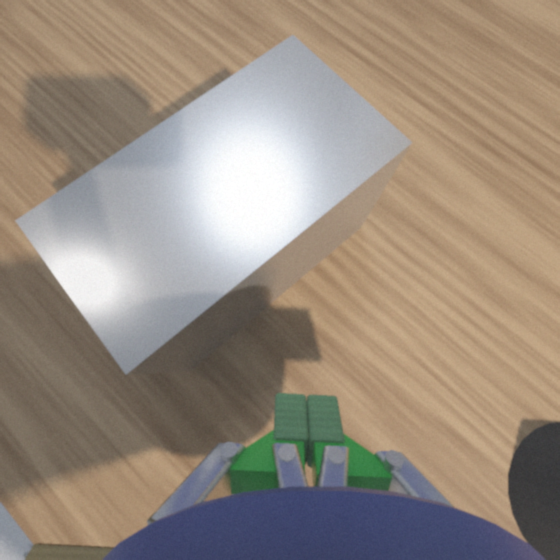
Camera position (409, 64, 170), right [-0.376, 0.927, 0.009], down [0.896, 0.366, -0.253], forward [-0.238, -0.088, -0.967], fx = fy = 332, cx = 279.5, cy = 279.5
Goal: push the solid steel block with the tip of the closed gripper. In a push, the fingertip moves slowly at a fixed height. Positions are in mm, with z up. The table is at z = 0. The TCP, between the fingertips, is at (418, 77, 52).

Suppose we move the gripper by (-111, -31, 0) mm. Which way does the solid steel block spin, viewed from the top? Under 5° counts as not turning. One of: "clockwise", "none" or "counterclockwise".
counterclockwise

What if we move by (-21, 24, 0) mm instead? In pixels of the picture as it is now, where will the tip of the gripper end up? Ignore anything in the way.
(392, 373)

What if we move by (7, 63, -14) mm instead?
(462, 493)

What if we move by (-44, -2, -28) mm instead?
(330, 300)

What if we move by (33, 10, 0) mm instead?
(295, 527)

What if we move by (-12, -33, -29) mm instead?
(237, 341)

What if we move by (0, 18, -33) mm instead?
(338, 415)

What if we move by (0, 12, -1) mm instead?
(338, 421)
